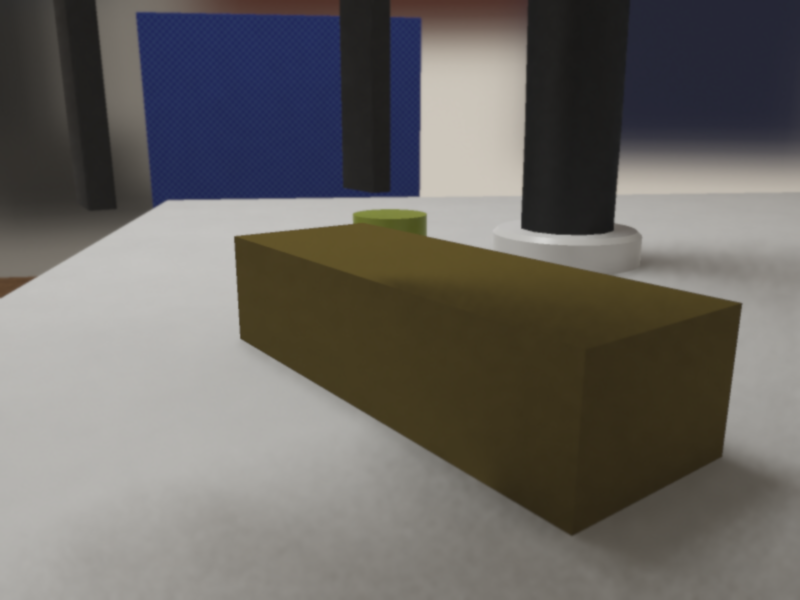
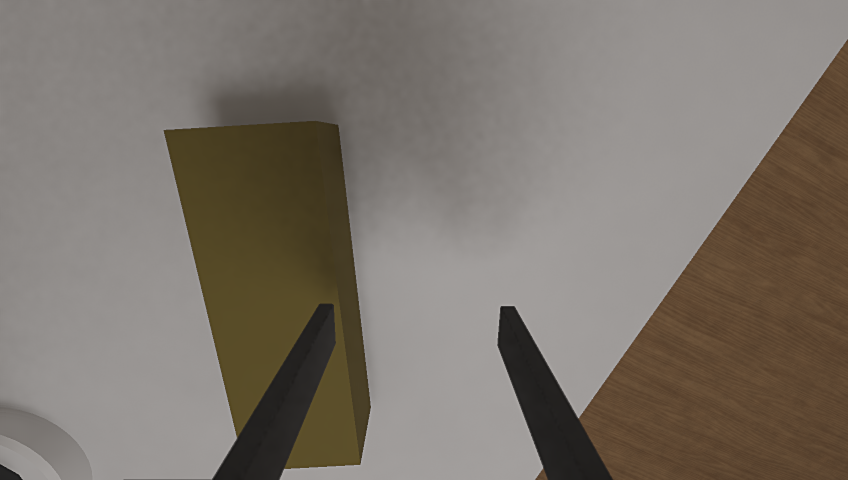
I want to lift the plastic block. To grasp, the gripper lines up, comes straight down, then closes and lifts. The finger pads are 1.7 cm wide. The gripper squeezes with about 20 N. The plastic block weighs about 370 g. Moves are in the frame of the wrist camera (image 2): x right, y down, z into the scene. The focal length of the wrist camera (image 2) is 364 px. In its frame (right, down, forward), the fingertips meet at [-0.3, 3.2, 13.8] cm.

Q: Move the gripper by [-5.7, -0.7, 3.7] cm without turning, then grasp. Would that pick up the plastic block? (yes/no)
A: no
